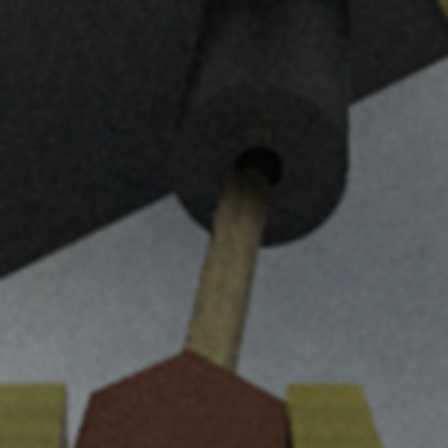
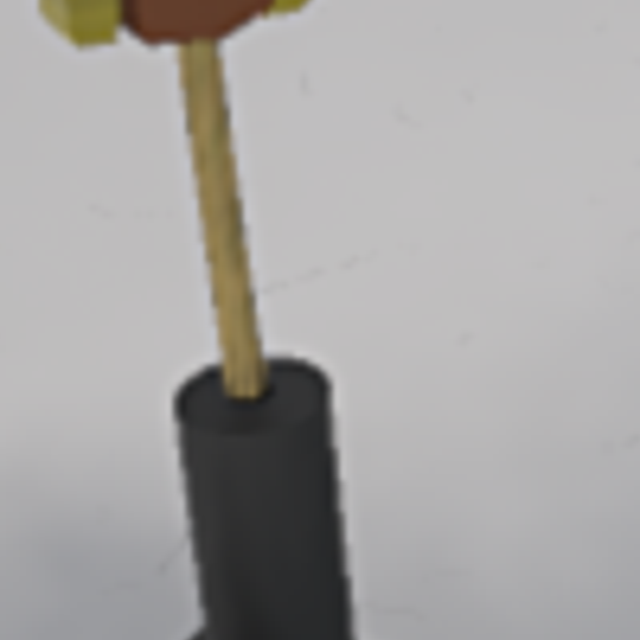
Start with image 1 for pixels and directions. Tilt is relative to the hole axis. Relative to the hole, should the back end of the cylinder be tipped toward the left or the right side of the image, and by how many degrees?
Toward the right side, 2 degrees
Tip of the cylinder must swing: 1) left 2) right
1
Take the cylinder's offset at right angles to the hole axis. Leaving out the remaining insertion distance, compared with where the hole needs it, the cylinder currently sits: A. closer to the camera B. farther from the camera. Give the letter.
B
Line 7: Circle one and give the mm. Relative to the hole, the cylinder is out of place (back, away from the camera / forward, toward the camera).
Back, away from the camera, 1.6 mm
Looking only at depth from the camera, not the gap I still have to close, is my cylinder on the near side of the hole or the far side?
It's on the far side.
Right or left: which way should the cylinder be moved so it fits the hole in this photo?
right
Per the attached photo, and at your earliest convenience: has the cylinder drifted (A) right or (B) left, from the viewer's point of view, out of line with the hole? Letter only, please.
B
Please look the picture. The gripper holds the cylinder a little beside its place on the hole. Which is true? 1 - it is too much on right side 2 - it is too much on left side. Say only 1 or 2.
2
